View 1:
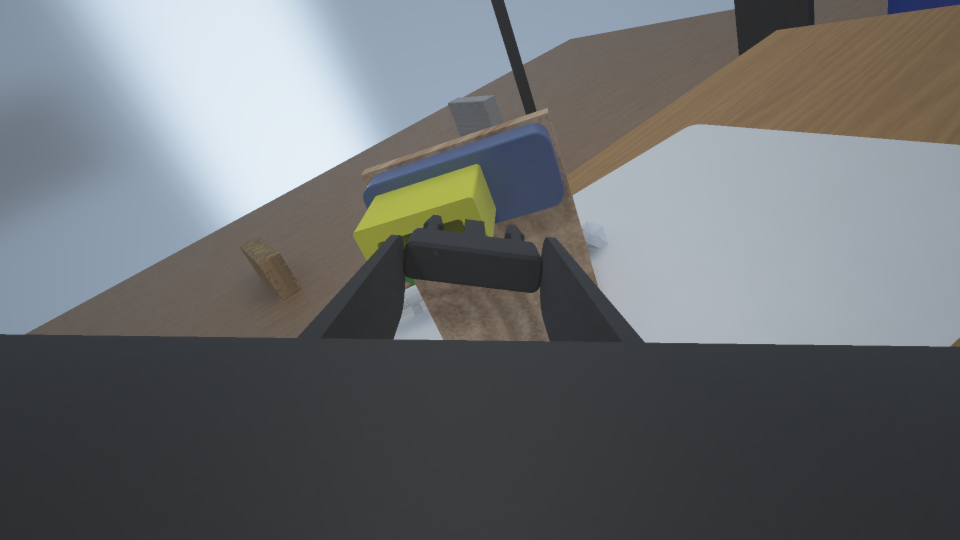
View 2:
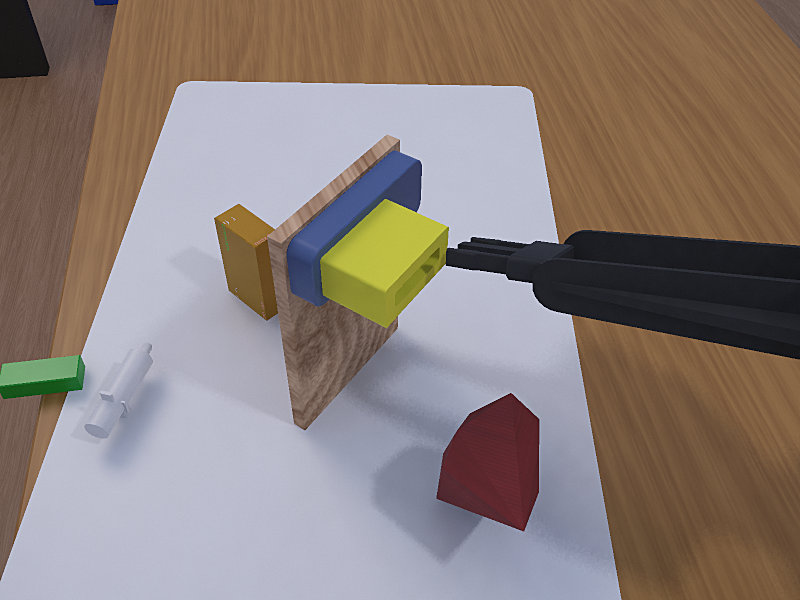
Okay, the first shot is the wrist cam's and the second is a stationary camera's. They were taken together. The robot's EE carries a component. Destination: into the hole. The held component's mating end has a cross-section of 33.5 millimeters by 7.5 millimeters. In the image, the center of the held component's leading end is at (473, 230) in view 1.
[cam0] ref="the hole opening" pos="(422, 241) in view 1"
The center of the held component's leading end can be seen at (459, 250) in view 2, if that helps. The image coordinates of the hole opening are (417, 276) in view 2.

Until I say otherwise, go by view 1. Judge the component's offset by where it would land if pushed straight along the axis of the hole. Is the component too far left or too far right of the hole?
right
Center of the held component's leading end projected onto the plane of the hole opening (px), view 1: (475, 220)
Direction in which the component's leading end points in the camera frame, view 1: [-0.01, -0.30, 0.96]

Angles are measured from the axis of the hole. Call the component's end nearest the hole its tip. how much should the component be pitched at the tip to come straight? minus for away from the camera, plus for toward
+15.7°

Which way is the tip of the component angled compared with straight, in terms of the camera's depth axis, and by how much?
Away from the camera, 15.7°
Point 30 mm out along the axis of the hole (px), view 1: (407, 285)
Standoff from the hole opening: 0.0076 m

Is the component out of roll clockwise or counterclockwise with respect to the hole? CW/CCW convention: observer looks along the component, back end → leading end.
Clockwise
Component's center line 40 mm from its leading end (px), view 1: (473, 262)
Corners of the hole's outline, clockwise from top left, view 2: (439, 245), (439, 260), (394, 308), (394, 293)

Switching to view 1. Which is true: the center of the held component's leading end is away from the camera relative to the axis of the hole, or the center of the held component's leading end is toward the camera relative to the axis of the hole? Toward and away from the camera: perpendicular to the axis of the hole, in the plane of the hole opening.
Toward

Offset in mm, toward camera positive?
14.3 mm

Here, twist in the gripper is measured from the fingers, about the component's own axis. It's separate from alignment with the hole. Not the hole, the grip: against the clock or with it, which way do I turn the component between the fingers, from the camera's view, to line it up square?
against
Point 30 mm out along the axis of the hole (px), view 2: (477, 305)
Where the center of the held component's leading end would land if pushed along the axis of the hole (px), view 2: (445, 244)
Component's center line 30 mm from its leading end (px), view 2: (524, 259)
